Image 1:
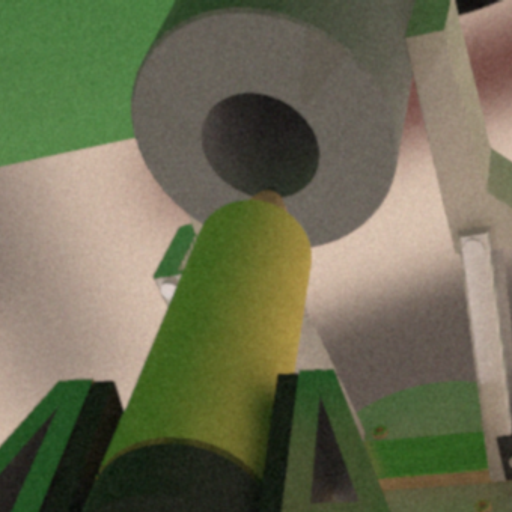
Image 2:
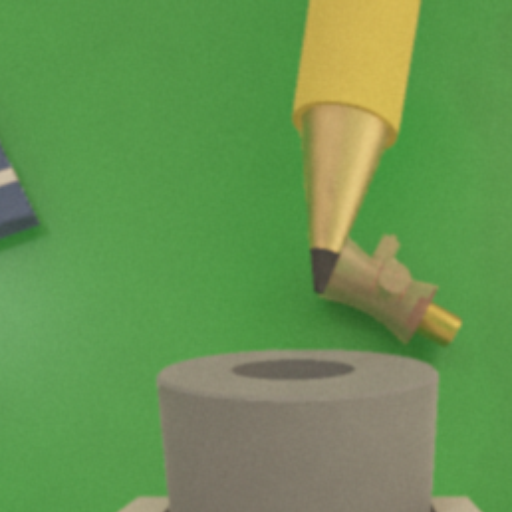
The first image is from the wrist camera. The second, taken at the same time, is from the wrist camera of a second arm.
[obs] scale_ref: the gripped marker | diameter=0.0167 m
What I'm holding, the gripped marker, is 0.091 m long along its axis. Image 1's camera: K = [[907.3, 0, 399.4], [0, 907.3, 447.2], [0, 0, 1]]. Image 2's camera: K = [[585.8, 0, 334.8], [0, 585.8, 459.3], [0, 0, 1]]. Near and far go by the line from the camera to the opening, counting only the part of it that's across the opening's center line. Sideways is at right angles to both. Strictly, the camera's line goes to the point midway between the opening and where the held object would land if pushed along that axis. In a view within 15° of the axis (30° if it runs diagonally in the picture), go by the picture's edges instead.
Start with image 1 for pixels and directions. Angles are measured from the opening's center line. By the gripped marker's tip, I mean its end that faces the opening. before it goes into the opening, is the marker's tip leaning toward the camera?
no

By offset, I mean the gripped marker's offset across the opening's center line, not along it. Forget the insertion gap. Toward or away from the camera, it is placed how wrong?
Too much toward the camera

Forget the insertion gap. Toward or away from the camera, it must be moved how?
Away from the camera

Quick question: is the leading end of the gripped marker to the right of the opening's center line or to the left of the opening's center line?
Right

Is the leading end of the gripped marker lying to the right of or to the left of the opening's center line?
Right
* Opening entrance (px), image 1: (260, 148)
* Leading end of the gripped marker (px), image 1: (272, 190)
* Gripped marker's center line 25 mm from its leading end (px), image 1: (254, 253)
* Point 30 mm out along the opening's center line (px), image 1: (223, 257)
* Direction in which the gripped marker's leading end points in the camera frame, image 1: [-0.01, -0.59, 0.81]
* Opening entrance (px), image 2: (293, 368)
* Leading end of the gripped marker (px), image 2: (318, 292)
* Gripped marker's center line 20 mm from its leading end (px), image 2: (339, 165)
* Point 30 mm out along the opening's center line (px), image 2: (288, 174)
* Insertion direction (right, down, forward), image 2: [0.00, 0.95, 0.31]
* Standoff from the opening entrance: 12.6 mm
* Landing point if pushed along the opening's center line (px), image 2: (319, 369)
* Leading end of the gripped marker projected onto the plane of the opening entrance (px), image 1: (285, 148)
